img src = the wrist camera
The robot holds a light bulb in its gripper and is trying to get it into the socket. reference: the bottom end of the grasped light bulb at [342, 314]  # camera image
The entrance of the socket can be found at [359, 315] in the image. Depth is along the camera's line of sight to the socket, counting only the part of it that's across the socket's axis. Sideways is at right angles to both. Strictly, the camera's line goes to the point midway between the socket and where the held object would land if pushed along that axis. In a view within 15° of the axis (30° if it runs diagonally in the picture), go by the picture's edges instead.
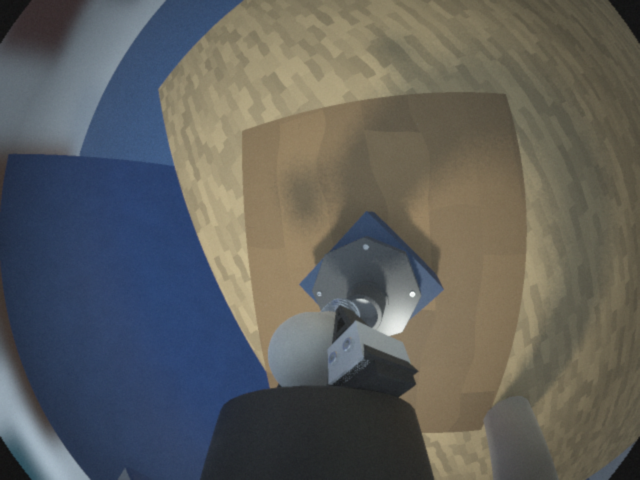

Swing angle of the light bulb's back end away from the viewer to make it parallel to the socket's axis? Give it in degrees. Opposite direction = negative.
1
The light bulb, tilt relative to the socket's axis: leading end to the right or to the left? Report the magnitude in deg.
0°
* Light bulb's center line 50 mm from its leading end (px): [316, 350]
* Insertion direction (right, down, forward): [0.36, -0.10, 0.93]
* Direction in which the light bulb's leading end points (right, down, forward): [0.35, -0.10, 0.93]
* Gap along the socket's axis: 11.3 mm
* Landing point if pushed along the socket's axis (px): [346, 308]
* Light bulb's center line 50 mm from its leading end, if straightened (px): [315, 351]
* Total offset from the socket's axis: 11.3 mm
